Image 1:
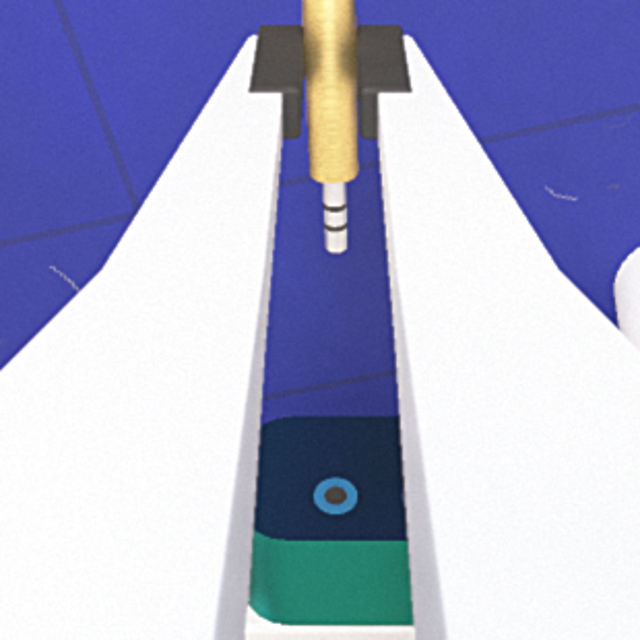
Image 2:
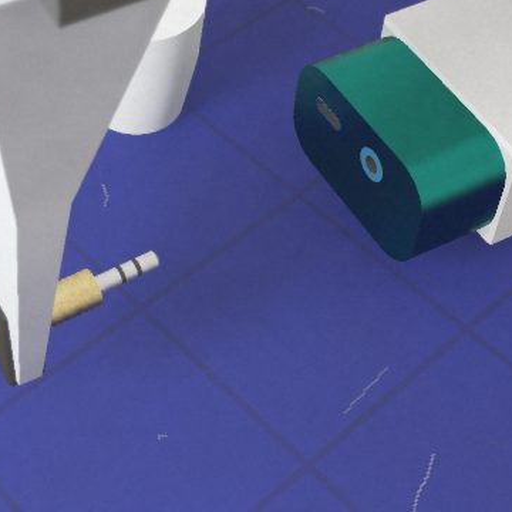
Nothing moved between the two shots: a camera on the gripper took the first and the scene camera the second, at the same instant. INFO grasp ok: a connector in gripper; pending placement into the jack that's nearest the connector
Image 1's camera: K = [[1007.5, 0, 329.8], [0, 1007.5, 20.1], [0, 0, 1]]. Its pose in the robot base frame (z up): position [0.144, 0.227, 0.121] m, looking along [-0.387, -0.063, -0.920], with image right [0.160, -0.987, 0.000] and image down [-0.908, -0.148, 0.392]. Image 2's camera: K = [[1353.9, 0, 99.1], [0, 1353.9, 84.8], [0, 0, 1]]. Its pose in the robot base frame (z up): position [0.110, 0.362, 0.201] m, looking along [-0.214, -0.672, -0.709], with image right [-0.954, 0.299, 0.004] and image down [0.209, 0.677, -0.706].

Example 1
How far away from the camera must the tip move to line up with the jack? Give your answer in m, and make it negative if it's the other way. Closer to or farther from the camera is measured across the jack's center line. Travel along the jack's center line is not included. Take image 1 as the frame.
-0.0023

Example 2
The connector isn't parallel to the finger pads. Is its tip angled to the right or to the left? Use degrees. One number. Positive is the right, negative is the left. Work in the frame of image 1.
1.6

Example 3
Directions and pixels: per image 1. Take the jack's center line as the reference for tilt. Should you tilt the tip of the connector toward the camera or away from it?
away

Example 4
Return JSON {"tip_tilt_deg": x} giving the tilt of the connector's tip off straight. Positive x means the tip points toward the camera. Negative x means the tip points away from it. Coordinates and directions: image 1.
{"tip_tilt_deg": 1.9}

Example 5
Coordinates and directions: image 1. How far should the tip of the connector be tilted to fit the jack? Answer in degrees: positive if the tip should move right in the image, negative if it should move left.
-1.6°
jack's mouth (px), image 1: (335,495)
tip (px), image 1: (336,248)
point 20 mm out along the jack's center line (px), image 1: (336,407)
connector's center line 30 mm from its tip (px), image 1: (330,75)
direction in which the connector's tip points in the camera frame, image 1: [0.03, 0.93, 0.36]
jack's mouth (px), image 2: (371,164)
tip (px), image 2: (156,258)
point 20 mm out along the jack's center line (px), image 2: (289,197)
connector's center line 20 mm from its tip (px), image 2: (65,299)
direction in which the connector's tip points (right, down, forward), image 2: [0.88, -0.36, 0.31]
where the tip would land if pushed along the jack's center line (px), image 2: (369,172)
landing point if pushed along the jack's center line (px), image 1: (335,484)
